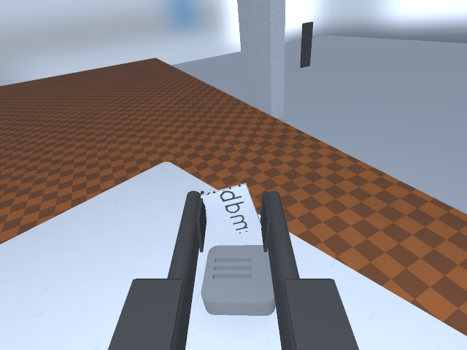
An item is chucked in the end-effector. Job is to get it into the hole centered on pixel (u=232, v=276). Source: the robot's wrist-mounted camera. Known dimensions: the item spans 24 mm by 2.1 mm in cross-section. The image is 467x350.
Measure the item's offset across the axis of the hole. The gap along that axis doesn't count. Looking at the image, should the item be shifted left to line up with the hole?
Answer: Yes

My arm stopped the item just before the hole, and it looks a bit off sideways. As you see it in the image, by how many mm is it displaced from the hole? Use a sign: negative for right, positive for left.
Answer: -9.5 mm

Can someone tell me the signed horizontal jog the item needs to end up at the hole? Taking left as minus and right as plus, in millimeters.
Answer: -9.5 mm

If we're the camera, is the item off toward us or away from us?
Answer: away from us

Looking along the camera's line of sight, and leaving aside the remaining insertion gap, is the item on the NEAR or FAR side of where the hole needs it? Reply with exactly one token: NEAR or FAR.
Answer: FAR

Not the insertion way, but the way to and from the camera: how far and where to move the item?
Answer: 5.2 mm closer to the camera

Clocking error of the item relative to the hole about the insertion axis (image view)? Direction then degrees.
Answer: CCW 3.7 deg

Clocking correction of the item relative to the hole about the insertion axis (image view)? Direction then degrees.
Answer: CW 3.7 deg

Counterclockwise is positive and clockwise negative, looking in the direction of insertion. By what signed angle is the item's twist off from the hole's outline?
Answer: +3.7°

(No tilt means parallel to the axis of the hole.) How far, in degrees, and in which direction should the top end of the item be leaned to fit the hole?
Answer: 12.2° to the right
